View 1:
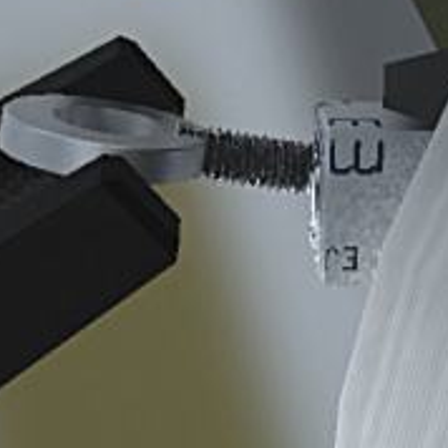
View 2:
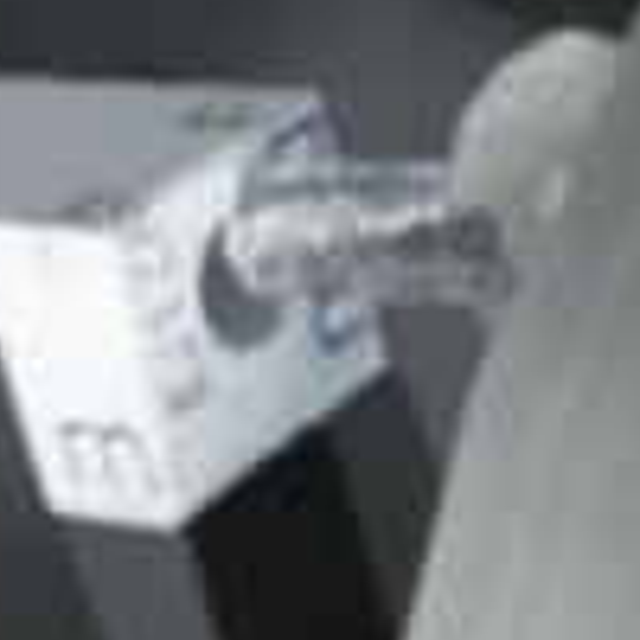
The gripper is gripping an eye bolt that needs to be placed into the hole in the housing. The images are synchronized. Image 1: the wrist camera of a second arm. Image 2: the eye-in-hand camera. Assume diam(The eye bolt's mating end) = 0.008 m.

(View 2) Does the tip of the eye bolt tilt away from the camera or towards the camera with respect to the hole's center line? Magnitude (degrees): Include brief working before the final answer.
If it were straight, the eye bolt would be seen about 47° from end-on
It's seen about 56° from end-on
Its back end leans 56 - 47 = 9° away from the camera, so its tip points towards the camera
So: Towards, 9°
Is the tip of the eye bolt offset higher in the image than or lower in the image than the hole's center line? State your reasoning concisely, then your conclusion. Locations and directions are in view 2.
Tip at (260, 228), hole at (247, 279)
Gap along the axis ≈ 0.7 mm
Pushed straight in, it lands at (252, 227)
Its miss has a component of 51.7 px up in the image
Scale that way ≈ 16.5 px/mm
Offset = 51.7 / 16.5 = 3.1 mm
So: Higher
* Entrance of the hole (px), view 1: (316, 184)
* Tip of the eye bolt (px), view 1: (311, 169)
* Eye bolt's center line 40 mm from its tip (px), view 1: (23, 124)
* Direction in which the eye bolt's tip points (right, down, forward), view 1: [0.96, 0.18, 0.21]
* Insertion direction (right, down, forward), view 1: [0.99, 0.03, 0.16]
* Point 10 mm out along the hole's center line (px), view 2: (371, 290)
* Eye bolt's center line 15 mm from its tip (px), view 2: (472, 232)
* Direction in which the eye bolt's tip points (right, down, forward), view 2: [-0.87, 0.04, 0.49]
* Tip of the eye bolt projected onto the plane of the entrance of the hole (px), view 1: (316, 169)
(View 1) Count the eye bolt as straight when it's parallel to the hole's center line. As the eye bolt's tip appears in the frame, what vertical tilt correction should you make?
Tip tilted up
